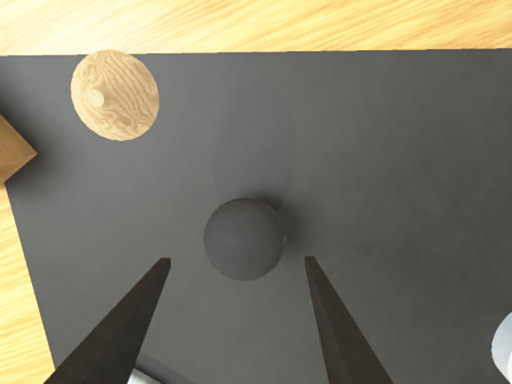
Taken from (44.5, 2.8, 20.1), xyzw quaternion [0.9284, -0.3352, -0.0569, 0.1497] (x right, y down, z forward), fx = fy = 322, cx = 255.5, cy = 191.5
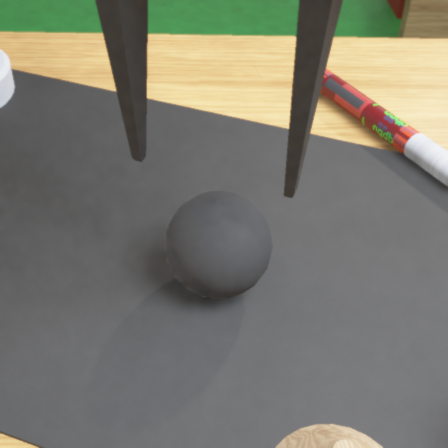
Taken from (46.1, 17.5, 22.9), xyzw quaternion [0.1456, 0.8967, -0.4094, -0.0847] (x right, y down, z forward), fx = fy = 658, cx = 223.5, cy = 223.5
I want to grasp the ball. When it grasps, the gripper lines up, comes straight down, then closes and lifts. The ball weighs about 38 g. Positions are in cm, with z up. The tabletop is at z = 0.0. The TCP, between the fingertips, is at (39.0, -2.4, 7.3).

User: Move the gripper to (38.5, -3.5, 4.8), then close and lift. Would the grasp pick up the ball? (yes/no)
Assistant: no
